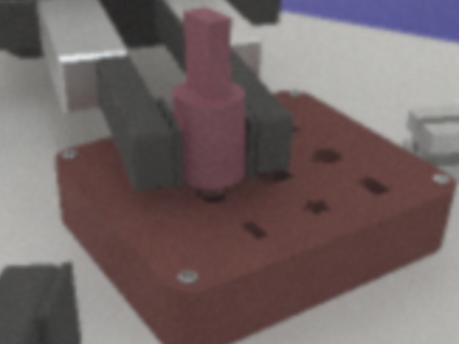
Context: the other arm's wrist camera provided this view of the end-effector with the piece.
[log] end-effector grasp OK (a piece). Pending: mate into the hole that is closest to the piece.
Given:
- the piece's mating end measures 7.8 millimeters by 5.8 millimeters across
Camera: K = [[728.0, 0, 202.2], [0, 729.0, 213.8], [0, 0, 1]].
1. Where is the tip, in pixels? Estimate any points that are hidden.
(210, 190)
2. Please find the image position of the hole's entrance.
(211, 194)
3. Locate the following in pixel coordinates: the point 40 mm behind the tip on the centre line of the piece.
(207, 49)
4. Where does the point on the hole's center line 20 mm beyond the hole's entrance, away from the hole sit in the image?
(213, 130)
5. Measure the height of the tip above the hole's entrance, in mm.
2.6 mm
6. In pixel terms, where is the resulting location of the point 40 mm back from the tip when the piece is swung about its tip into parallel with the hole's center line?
(213, 53)
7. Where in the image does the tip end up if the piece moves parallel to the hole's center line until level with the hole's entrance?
(209, 198)
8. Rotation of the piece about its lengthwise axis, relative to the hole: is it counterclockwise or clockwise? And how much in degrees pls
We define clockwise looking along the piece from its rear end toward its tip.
Can't tell exactly from this view: probably between 15 degrees clockwise and 29 degrees counterclockwise. I'd look again from closer, or from another side.
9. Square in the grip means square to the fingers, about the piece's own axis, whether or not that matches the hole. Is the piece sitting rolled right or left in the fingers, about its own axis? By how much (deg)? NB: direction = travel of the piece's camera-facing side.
Can't tell exactly from this view: somewhere between 8 degrees left and 37 degrees right. A closer look or another angle would help.
